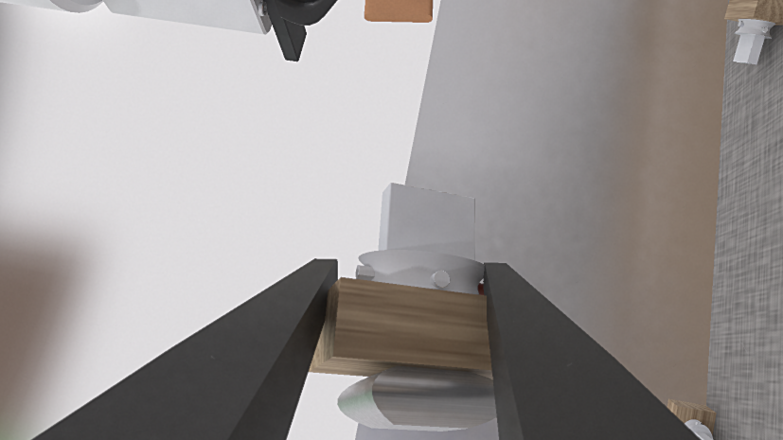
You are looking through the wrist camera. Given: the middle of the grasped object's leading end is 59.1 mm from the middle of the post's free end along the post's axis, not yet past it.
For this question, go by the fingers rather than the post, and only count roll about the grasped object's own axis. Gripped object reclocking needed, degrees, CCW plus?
+21.0°

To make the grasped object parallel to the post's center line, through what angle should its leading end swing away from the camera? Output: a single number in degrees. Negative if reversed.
-0.3

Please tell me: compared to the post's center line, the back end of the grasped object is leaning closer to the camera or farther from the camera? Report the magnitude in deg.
0.3 degrees closer

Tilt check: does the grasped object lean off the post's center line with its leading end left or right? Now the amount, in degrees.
1.1 degrees right

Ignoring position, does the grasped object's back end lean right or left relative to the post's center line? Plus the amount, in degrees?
1.1 degrees left

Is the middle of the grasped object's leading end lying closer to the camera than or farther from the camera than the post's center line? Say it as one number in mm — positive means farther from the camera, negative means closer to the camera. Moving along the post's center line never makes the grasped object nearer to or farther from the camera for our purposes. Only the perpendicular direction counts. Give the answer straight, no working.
4

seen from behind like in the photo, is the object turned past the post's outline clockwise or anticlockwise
clockwise

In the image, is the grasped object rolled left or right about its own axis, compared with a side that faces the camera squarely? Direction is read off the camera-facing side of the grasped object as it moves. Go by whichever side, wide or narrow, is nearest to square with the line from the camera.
right
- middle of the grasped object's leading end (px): (429, 195)
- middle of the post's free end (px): (398, 18)
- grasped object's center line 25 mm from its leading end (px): (425, 279)
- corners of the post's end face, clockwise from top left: (363, 13), (431, 14), (431, 22), (365, 21)
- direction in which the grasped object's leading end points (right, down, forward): [0.02, -0.92, 0.40]
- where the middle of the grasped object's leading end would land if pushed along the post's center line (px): (433, 27)
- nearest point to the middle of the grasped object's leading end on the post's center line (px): (389, 188)
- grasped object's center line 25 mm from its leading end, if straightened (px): (427, 279)
